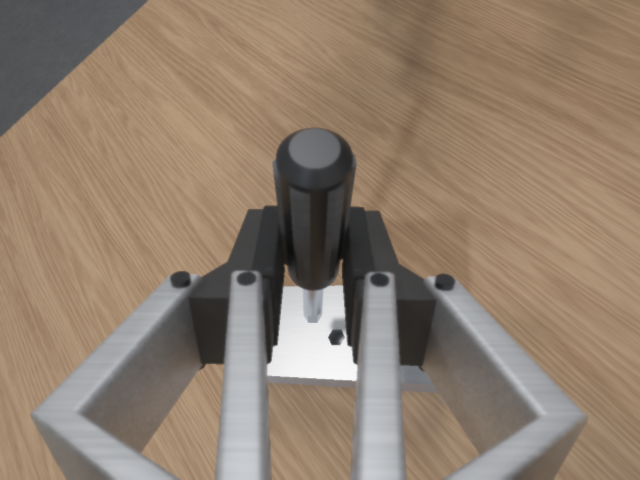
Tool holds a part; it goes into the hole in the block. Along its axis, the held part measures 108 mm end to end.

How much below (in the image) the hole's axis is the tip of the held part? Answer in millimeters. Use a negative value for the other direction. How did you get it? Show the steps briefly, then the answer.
Tip at (312, 315), hole at (336, 337)
Gap along the axis ≈ 16.0 mm
Pushed straight in, it lands at (325, 324)
Its miss has a component of 14.1 px up in the image
Scale that way ≈ 2.22 px/mm
Offset = 14.1 / 2.22 = 6.4 mm
Answer: -6.4
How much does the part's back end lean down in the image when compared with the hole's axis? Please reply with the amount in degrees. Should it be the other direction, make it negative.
-4
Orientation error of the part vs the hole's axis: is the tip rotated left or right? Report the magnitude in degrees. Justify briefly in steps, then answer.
Tip at (312, 315)
50 mm back along its center line: (313, 264)
If it were straight, that would be at (259, 277)
The difference has a component of 50.2 px right
At about 2.83 px/mm, that's 50.2 / 2.83 = 17.7 mm
Its back end leans asin(17.7 / 50) = 21° that way, so its tip points left
Answer: 21 degrees left
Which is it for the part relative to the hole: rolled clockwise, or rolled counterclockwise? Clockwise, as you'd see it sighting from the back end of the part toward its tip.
counterclockwise
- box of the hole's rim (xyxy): [328, 329, 344, 345]
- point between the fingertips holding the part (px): (313, 240)
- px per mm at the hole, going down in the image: 2.3
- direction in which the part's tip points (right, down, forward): [-0.02, 0.48, 0.88]
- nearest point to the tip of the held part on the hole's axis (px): (324, 329)
